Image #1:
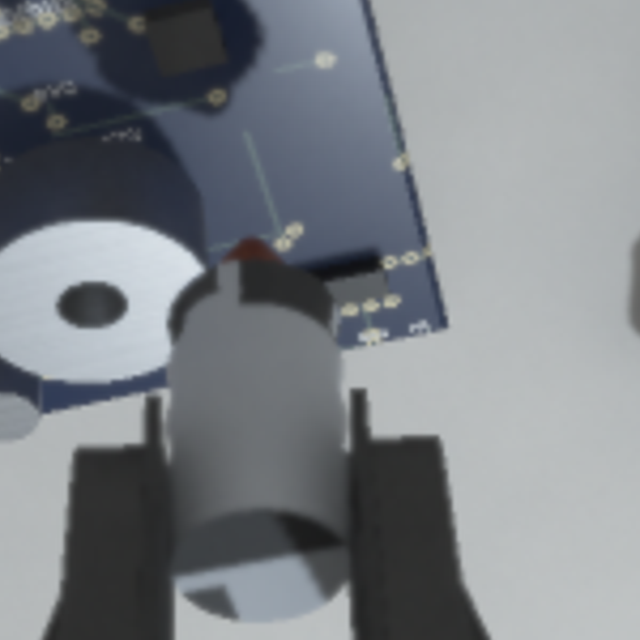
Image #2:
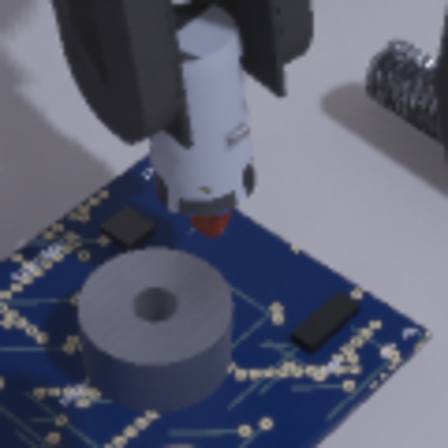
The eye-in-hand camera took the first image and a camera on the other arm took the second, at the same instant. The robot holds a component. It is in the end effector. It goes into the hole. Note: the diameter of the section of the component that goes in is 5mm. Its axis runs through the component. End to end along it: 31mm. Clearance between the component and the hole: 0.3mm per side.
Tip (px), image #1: (251, 249)
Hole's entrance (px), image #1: (92, 305)
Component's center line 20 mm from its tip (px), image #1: (257, 442)
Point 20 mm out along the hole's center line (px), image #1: (98, 513)
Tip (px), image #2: (212, 230)
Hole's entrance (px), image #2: (154, 304)
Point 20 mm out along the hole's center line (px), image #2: (150, 186)
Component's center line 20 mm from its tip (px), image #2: (194, 107)
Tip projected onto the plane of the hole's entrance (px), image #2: (212, 234)
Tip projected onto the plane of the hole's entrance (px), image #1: (250, 244)
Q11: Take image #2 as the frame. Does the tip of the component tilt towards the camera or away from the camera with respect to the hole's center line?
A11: Towards
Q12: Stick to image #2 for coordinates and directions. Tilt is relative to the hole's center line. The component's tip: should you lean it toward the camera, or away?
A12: away
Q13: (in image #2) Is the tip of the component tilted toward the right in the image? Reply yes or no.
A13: yes
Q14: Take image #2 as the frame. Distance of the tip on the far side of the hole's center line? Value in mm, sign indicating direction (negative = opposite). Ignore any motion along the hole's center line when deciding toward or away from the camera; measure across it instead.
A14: 11.6
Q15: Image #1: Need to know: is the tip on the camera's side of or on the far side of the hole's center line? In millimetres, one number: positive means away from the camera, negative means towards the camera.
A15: -5.7
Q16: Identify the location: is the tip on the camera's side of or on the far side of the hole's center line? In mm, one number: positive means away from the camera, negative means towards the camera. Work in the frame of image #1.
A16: -5.7
